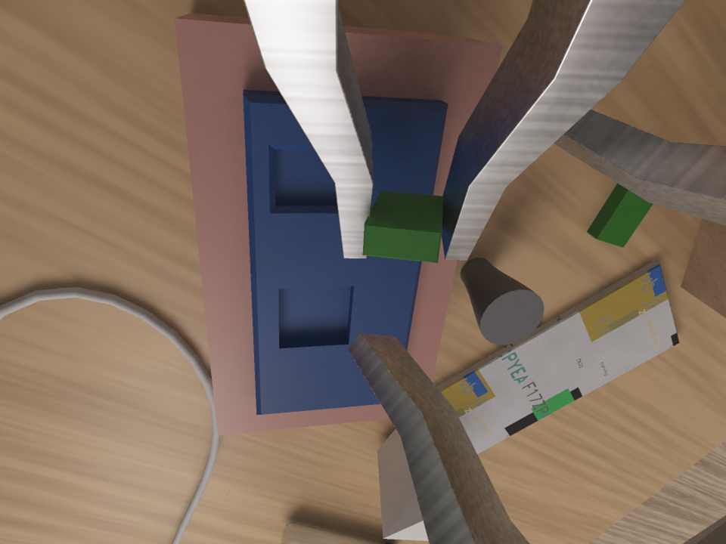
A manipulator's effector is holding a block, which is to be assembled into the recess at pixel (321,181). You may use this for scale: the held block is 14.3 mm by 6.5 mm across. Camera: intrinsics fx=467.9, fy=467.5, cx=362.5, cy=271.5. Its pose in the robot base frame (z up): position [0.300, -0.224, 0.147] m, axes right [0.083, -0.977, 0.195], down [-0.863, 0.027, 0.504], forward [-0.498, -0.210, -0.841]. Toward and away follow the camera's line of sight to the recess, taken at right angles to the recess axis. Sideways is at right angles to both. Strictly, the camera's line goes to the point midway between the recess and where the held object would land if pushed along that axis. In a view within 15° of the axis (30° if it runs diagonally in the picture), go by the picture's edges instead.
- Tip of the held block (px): [410, 206]
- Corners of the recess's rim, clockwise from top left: [275, 150], [367, 153], [362, 208], [275, 208]
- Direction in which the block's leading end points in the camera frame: [0.16, -0.41, 0.90]
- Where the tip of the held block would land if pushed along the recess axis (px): [396, 186]
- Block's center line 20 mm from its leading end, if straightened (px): [439, 245]

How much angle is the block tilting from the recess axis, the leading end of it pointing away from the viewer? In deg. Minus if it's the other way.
16

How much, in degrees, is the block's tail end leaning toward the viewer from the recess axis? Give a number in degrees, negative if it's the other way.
16

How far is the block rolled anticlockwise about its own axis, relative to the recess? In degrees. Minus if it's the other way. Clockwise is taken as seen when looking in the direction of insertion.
2

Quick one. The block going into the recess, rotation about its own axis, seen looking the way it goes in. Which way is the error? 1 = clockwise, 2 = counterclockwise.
2

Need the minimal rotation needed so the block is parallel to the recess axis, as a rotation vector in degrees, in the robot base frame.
[21, -5, 0]

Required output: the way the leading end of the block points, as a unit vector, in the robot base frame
[-0.08, -0.36, -0.93]

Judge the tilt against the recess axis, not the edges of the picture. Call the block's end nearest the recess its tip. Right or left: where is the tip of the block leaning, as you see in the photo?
right

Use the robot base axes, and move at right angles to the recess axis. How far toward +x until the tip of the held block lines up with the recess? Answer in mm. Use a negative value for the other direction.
1

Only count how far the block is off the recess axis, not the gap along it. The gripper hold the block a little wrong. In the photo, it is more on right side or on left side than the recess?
Right side

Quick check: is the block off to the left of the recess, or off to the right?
It's off to the right.

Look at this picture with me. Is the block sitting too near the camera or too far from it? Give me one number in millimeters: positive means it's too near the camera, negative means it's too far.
-11 mm

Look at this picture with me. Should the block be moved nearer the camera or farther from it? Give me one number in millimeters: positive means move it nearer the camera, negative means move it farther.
+11 mm
